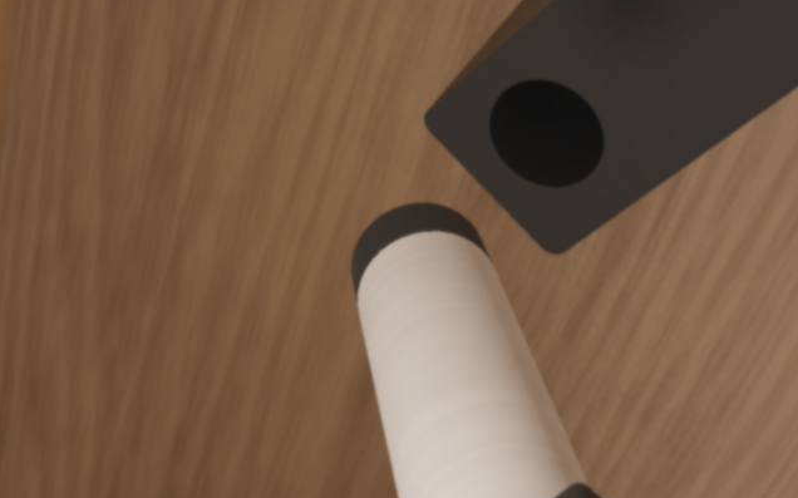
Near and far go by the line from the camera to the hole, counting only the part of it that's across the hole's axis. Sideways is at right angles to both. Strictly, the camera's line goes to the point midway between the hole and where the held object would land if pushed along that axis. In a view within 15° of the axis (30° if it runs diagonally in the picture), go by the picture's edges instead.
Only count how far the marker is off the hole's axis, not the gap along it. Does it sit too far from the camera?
No.
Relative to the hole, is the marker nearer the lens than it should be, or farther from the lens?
Nearer
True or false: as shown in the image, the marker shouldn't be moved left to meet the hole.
True
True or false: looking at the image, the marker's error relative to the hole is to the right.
False
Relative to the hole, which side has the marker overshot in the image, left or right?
Left
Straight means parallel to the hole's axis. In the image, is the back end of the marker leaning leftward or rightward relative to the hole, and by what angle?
Rightward, 21°
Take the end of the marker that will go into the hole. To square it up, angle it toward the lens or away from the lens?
Toward the lens
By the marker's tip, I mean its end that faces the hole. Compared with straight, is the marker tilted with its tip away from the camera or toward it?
It's tilted with its tip away from the camera.
